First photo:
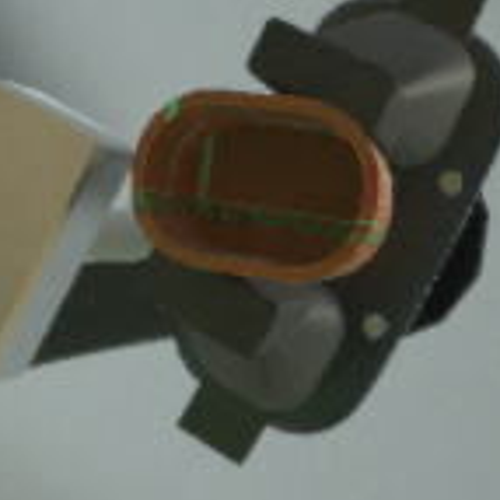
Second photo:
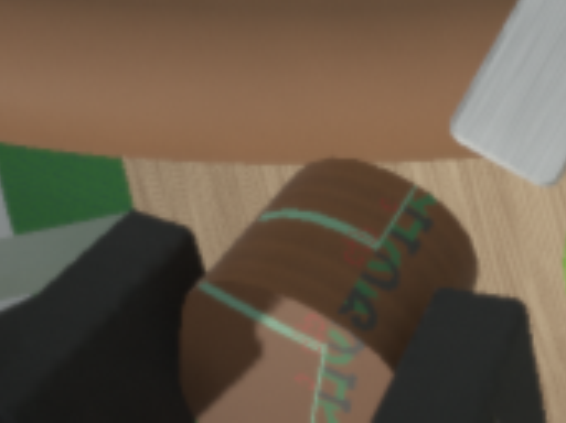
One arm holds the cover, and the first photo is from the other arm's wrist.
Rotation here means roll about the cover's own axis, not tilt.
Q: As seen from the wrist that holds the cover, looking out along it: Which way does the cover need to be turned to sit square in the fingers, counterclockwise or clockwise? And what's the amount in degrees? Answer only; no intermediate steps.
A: counterclockwise, 19.7°

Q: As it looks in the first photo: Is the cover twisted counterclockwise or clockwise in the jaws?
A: counterclockwise

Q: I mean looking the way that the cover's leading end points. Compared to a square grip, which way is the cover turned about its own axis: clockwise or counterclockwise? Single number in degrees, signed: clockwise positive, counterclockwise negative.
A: 19.7

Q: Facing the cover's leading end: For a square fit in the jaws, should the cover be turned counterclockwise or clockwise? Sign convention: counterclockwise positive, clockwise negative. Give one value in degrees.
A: -19.7
